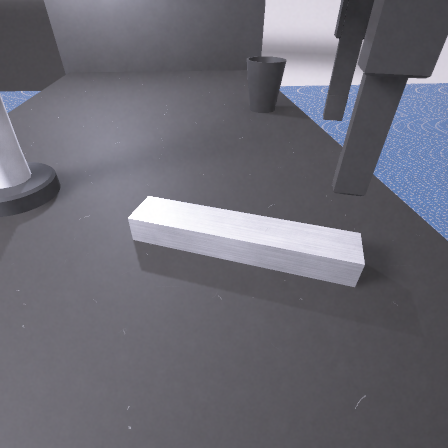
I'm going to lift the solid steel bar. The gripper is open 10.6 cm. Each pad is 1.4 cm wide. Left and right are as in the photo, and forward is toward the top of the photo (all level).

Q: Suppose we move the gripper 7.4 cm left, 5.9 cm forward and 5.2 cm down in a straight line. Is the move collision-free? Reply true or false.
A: true
